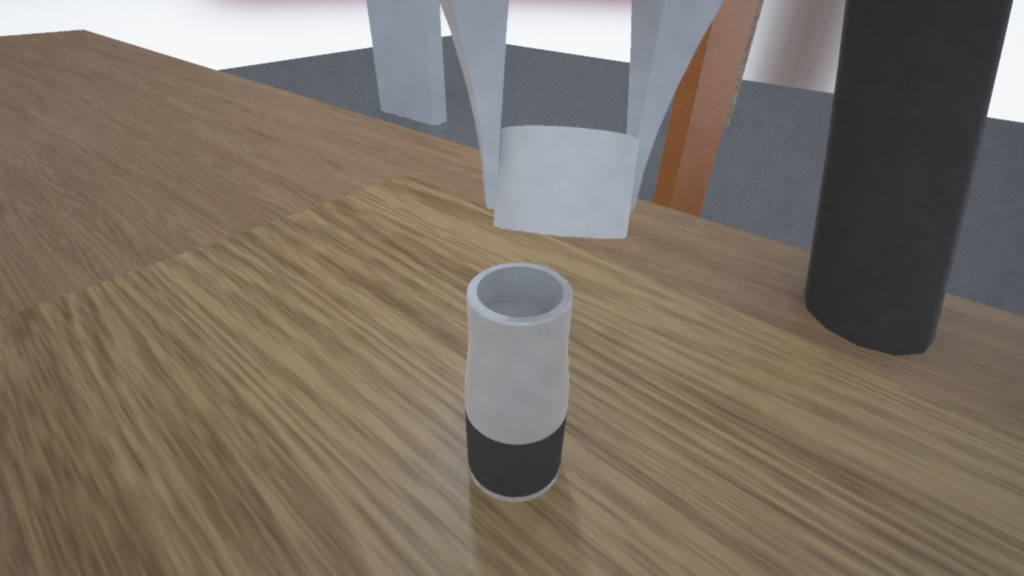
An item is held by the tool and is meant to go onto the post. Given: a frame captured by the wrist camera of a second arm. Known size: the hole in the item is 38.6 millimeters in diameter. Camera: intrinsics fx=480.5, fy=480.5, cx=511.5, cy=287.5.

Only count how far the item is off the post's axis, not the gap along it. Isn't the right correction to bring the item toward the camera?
No
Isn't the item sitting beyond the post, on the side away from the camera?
No
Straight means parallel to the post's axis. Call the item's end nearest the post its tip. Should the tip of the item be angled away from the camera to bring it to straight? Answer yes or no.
yes
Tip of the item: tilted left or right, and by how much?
Left by 2°
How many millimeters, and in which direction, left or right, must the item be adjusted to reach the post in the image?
12 mm, left
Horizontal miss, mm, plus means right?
12 mm
